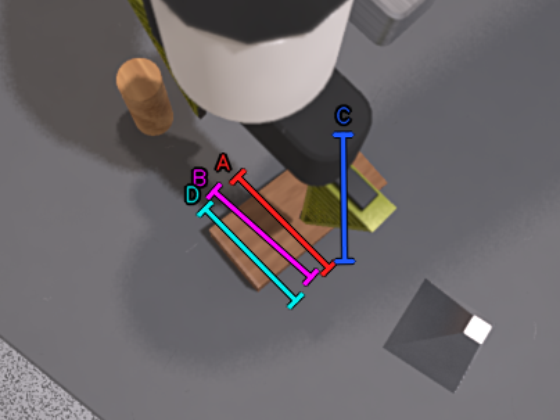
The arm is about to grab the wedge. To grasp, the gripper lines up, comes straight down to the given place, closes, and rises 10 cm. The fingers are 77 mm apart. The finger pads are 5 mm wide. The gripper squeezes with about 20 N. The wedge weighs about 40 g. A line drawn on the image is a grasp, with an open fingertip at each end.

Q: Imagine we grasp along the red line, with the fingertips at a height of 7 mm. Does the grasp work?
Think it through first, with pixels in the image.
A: Open fingertips: [237, 176] and [329, 268]
Way in: clear.
The fingers overlap it by 12 mm from their tips.
Width at the pads: 43 mm
Once gripped, the pads press on it about 5° from head-on.
Weight: about 40 g
Center of mass: [283, 221], 0 mm horizontally from the middle of where it's gripped
The pads can hold that.
Answer: Yes.
